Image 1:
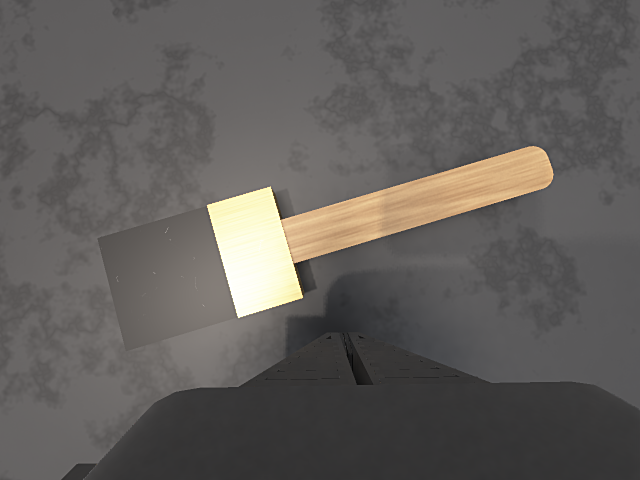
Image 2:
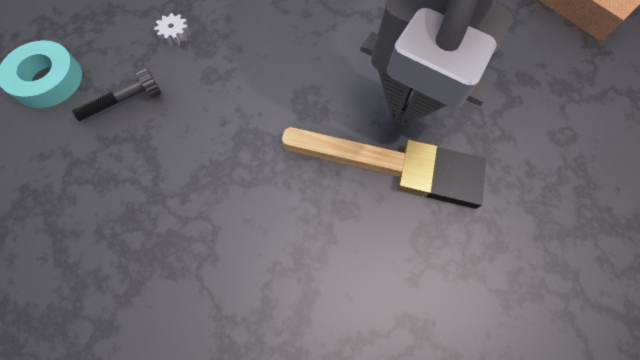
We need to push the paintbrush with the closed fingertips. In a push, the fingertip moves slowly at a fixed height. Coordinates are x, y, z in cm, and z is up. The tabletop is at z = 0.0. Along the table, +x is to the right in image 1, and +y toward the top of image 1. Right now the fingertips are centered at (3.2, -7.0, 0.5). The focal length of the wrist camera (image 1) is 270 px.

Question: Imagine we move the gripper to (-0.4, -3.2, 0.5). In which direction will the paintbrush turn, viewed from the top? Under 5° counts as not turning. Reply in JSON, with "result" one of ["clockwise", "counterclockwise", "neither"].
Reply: {"result": "clockwise"}

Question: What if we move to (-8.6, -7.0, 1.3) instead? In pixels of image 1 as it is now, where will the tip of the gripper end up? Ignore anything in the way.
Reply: (34, 354)

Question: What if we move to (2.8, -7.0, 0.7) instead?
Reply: (333, 348)

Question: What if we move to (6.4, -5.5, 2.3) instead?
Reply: (438, 318)

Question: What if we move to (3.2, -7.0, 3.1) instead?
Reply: (350, 374)
